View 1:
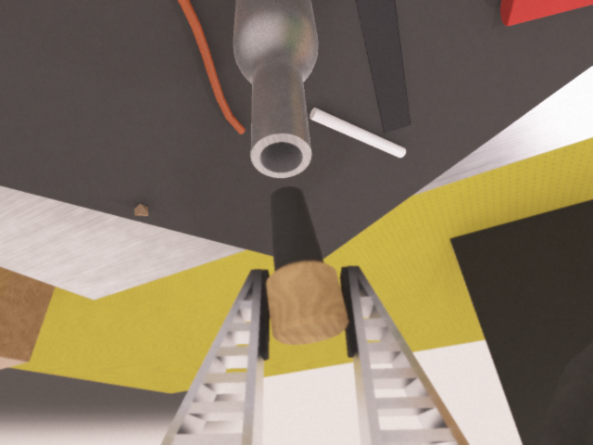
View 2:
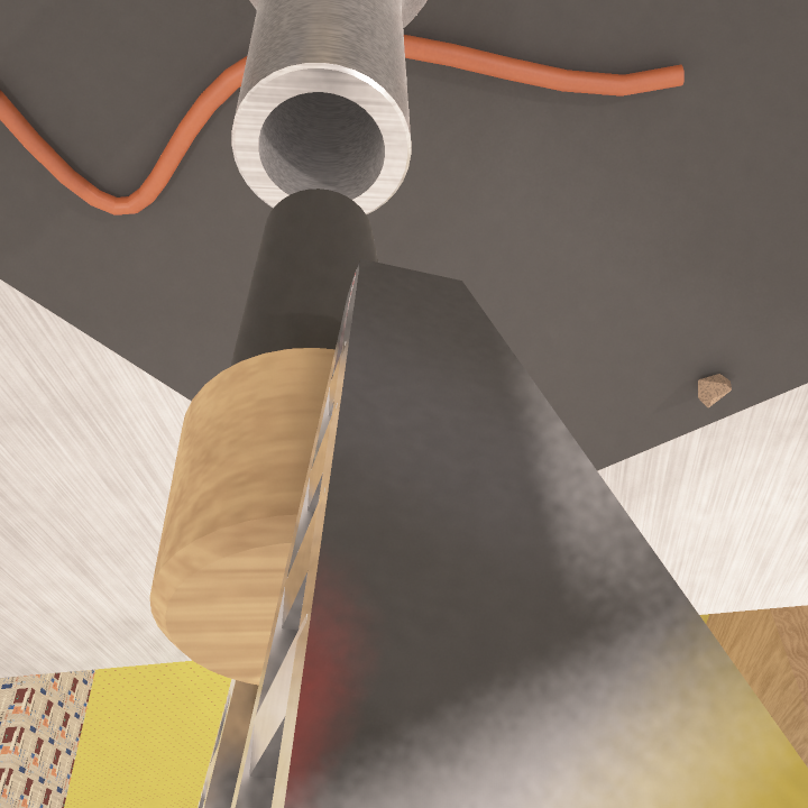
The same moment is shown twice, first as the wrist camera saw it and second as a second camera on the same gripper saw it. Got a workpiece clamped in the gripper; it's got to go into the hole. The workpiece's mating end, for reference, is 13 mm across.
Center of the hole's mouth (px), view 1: [281, 158]
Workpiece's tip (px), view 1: [286, 197]
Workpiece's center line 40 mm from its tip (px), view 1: [310, 329]
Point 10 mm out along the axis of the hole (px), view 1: [282, 181]
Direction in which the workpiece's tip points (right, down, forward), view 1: [-0.15, -0.83, 0.54]
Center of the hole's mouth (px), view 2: [322, 152]
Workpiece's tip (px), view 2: [318, 237]
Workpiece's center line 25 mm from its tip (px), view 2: [314, 426]
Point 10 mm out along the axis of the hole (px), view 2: [318, 206]
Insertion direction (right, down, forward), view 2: [-0.03, -0.76, 0.65]
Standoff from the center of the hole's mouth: 16.4 mm
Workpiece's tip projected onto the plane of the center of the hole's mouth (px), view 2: [324, 144]
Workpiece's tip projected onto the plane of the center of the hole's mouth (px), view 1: [284, 158]
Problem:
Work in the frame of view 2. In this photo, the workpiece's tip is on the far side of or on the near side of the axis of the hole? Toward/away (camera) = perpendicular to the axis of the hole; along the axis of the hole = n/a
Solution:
Near side
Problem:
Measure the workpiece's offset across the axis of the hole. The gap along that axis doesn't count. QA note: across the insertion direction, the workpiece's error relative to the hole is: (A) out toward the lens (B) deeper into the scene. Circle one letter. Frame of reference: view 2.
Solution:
A
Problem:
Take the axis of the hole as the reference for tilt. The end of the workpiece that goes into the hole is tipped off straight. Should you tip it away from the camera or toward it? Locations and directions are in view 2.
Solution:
toward
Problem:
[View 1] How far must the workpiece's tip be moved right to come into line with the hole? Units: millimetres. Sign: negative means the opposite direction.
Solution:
-1.0
